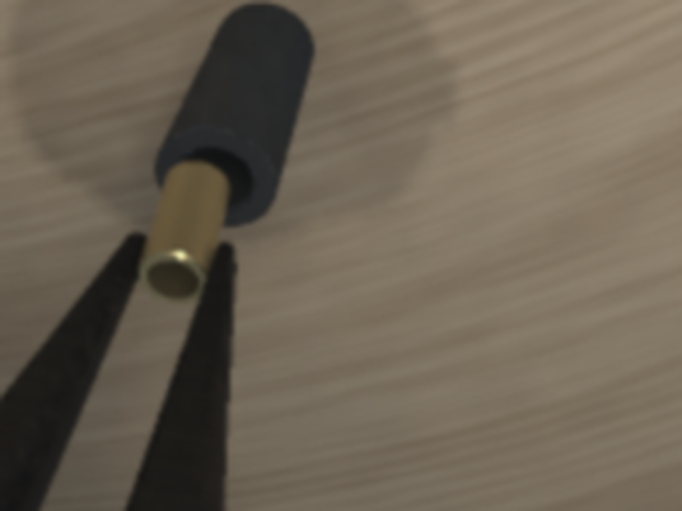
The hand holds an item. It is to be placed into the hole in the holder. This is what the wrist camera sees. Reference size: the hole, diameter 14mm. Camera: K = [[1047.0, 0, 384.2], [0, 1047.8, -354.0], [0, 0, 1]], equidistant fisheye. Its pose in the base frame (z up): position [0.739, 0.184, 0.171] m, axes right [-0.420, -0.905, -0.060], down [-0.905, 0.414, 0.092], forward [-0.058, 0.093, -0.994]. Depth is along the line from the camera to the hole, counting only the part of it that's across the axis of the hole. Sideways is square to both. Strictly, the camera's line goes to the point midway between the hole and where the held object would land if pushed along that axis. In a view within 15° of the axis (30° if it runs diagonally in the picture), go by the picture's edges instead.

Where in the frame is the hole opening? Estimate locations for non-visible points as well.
[214, 180]
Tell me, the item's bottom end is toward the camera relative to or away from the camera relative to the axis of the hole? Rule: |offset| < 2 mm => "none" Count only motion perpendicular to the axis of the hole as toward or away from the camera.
toward
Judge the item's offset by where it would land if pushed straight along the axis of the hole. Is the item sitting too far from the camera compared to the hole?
No
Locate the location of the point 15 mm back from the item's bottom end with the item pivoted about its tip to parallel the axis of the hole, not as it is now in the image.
[176, 239]
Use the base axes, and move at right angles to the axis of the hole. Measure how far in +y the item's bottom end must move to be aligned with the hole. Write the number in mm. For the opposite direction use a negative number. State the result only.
4
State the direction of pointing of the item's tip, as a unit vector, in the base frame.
[0.05, 0.05, -1.00]
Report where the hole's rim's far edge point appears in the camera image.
[204, 206]
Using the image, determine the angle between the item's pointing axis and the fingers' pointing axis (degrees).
4
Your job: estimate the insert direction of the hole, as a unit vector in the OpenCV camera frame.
[0.06, -0.09, 0.99]
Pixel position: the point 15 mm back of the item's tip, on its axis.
[183, 241]
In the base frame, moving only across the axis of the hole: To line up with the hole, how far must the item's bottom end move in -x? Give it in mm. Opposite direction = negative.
7
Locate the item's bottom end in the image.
[197, 187]
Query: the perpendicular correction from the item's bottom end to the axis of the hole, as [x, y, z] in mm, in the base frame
[-6.9, 3.5, 0.0]
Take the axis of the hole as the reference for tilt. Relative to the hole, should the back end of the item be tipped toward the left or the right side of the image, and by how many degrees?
Toward the left side, 4 degrees
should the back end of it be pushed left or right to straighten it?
left
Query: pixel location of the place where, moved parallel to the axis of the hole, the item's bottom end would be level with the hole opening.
[213, 145]
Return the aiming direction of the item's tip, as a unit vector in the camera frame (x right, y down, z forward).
[-0.01, -0.11, 0.99]
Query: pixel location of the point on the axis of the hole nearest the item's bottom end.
[198, 223]
